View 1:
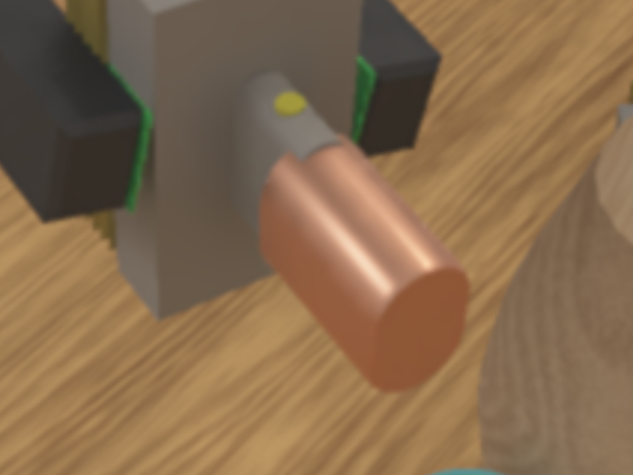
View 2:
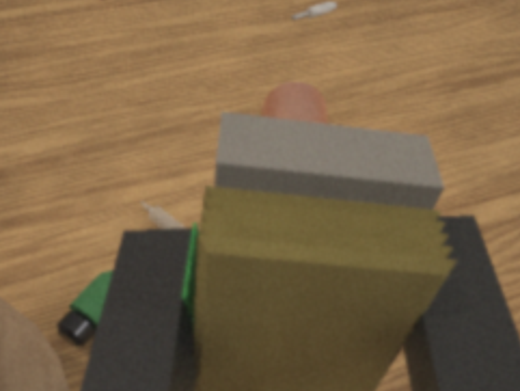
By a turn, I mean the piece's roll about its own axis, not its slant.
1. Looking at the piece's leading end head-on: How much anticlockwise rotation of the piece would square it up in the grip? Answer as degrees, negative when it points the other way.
-11
